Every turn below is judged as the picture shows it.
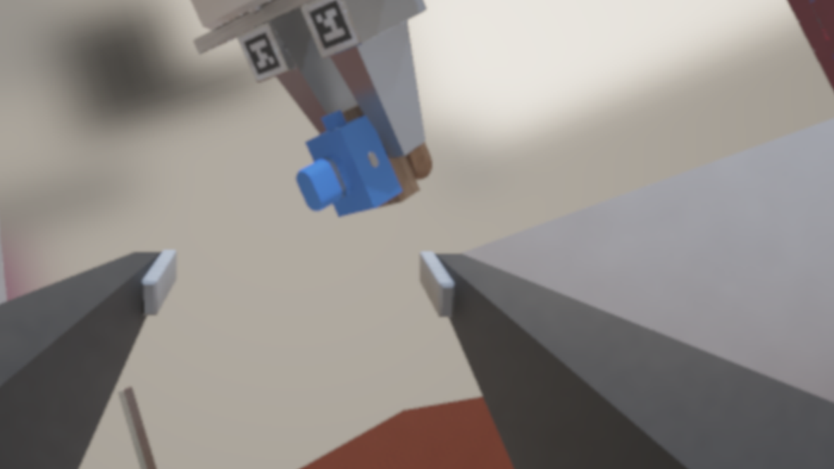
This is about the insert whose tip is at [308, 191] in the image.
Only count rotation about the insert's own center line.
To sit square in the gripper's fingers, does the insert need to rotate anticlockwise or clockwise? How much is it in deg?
5° clockwise
